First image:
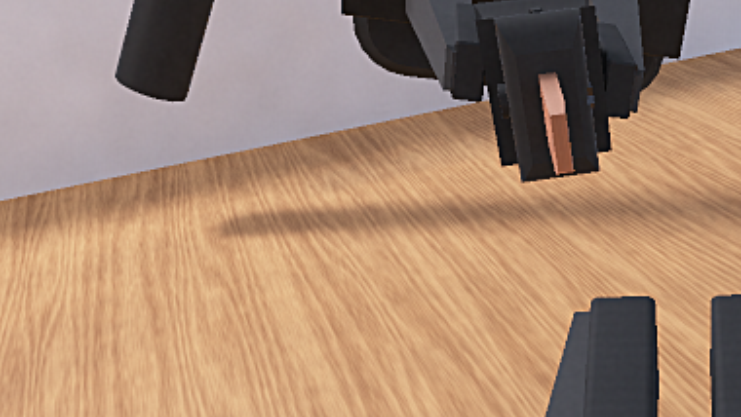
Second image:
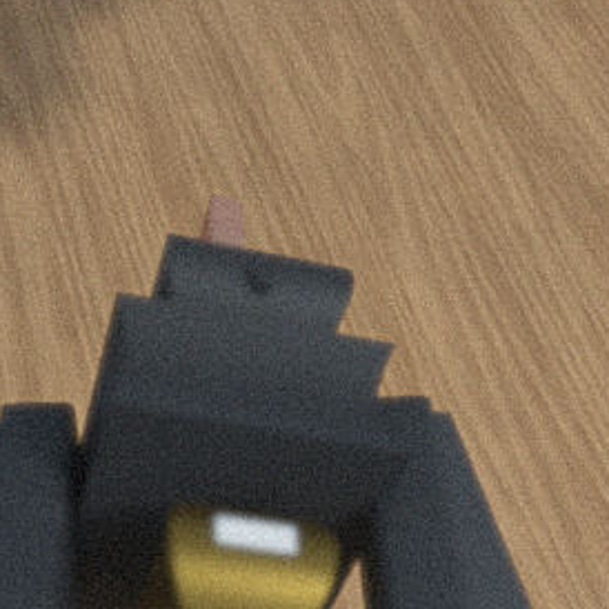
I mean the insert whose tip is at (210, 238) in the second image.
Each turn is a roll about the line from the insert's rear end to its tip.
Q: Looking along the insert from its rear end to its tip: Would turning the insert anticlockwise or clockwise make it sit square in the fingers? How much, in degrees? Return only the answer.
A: 15° anticlockwise
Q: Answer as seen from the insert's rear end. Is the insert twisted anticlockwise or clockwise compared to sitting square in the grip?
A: Clockwise
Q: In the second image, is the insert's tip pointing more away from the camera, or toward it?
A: Away
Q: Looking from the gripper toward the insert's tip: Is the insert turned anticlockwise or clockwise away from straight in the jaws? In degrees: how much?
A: 15° clockwise
